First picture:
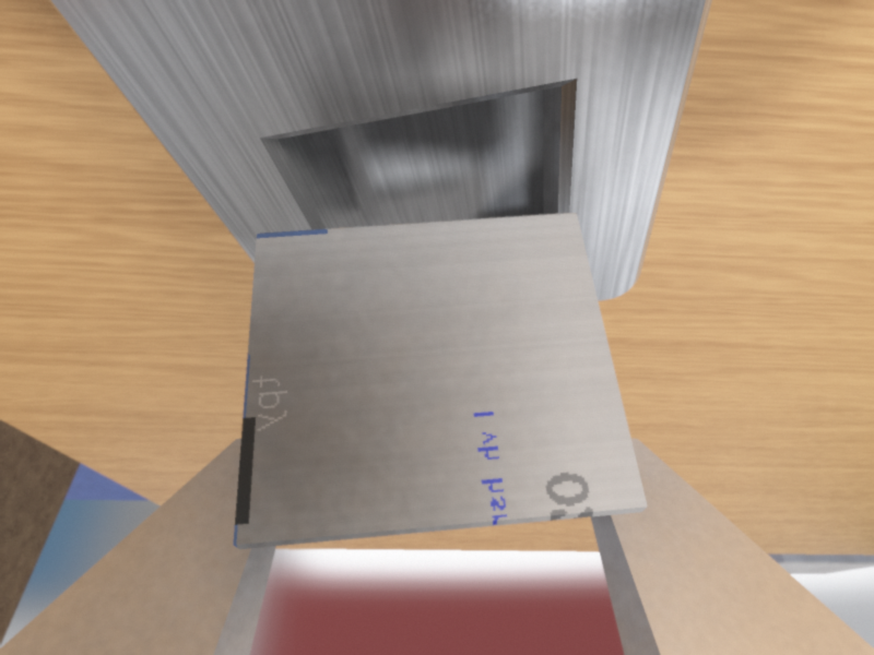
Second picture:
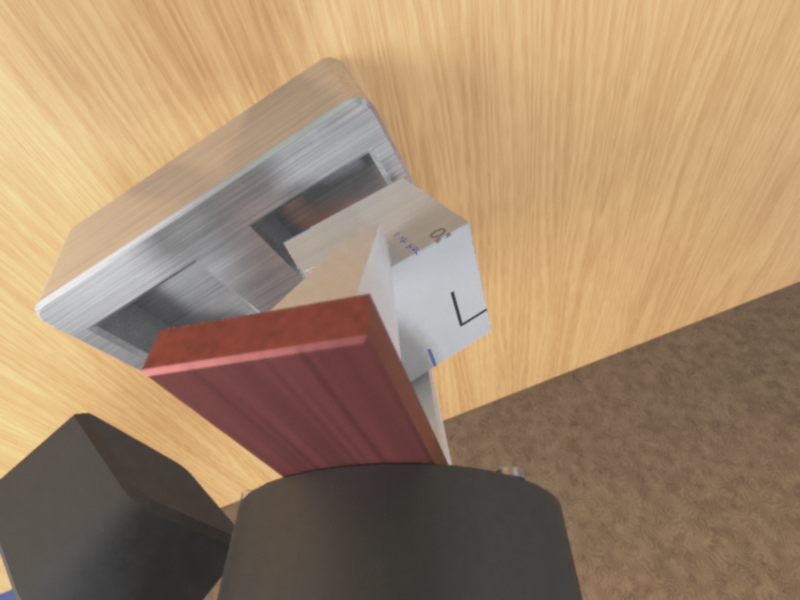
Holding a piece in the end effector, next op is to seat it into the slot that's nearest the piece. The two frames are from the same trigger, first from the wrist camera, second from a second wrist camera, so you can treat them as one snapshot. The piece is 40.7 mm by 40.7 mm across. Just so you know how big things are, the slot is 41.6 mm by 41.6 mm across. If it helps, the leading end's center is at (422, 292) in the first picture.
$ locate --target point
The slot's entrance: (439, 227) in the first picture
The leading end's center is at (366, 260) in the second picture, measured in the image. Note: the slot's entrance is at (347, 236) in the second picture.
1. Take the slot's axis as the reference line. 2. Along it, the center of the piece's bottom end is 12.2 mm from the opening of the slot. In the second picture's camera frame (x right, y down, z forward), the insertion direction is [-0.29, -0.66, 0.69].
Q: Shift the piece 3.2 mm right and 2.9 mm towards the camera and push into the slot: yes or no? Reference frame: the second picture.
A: No. That move goes the wrong way. Swing the piece's back end 12° left and 5° away from the camera, pivoting on its leading end. Roll it 11° counterclockwise, as seen from its back end. Shift the piece 3.2 mm left and 2.9 mm towards the camera. Then slide it straight in.
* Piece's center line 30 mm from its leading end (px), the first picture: (437, 478)
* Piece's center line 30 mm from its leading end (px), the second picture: (409, 308)
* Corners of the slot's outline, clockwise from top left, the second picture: (257, 226), (370, 154), (422, 244), (329, 300)
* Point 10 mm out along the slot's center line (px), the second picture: (353, 253)
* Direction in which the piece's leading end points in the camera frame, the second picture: [-0.45, -0.52, 0.73]
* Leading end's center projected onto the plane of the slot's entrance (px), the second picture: (358, 239)
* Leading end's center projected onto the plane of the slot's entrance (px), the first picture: (423, 240)
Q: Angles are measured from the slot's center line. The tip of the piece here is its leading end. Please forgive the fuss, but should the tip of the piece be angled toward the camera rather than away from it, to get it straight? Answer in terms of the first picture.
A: No
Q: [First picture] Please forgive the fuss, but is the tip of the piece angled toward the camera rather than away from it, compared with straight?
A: Yes
